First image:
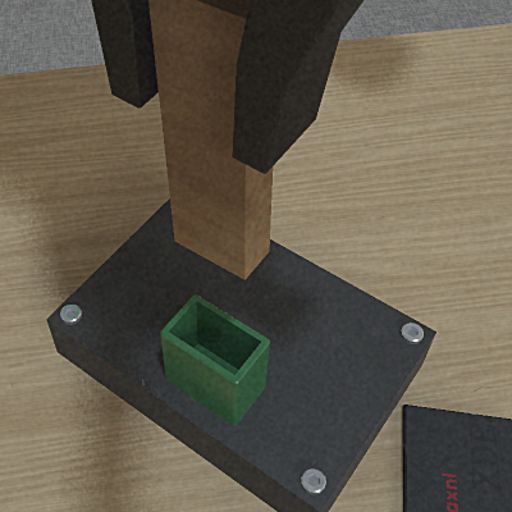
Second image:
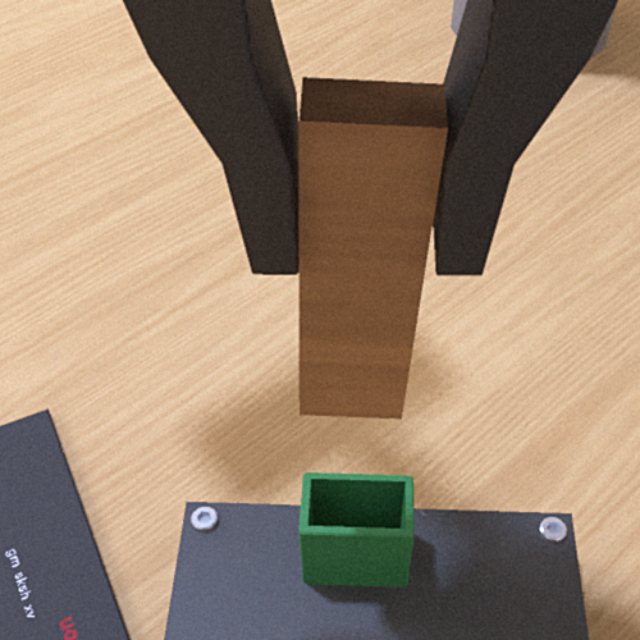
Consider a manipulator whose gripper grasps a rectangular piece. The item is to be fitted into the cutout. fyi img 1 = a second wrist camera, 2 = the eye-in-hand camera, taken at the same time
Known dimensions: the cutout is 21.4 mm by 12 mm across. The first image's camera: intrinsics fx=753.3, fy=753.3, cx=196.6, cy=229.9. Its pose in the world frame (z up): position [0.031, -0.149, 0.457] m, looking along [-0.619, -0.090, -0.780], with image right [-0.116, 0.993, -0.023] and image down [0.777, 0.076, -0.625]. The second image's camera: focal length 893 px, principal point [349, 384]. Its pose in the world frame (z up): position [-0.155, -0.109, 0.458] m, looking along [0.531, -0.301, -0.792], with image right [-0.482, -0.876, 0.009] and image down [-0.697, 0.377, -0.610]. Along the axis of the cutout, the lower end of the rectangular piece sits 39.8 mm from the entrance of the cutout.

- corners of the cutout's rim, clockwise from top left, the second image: [310, 478], [405, 481], [406, 528], [307, 525]
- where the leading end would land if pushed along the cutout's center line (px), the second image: [349, 504]
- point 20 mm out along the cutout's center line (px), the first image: [214, 293]
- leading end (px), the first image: [221, 246]
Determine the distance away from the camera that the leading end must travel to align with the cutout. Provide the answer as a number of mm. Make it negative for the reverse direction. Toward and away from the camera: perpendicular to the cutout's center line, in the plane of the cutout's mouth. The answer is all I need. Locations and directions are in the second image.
+0.3
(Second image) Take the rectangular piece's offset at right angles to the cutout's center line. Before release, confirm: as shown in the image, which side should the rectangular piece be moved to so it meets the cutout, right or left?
Right
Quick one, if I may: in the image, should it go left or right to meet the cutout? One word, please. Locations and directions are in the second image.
right
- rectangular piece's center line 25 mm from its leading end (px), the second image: [357, 305]
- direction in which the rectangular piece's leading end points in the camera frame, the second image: [-0.04, 0.60, 0.80]
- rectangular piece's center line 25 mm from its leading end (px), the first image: [218, 164]
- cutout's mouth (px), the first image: [214, 336]
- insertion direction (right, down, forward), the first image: [0.02, 0.63, 0.78]
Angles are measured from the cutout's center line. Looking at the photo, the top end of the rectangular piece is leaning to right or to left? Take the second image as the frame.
right
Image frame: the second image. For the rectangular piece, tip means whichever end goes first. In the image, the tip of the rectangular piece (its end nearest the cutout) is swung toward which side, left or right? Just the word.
left
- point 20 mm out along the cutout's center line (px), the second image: [359, 453]
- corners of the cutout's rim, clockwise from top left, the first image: [196, 300], [261, 341], [234, 375], [168, 331]
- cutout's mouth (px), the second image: [357, 503]
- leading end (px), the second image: [351, 396]
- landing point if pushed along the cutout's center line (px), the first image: [221, 339]
